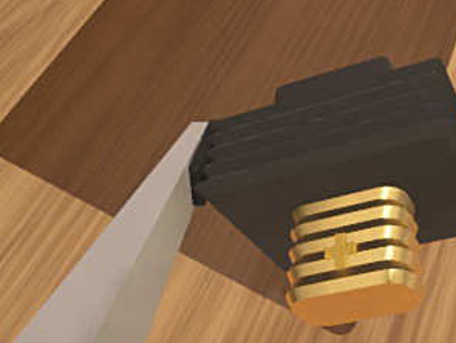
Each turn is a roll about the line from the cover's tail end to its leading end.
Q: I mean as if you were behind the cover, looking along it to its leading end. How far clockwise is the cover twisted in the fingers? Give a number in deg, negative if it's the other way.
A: -22
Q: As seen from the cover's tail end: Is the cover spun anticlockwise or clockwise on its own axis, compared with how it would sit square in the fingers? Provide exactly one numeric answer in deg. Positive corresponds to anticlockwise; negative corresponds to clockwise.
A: 22
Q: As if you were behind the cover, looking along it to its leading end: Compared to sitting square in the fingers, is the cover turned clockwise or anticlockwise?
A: Anticlockwise
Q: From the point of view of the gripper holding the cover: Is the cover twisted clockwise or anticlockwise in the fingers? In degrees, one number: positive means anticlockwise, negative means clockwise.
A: 22
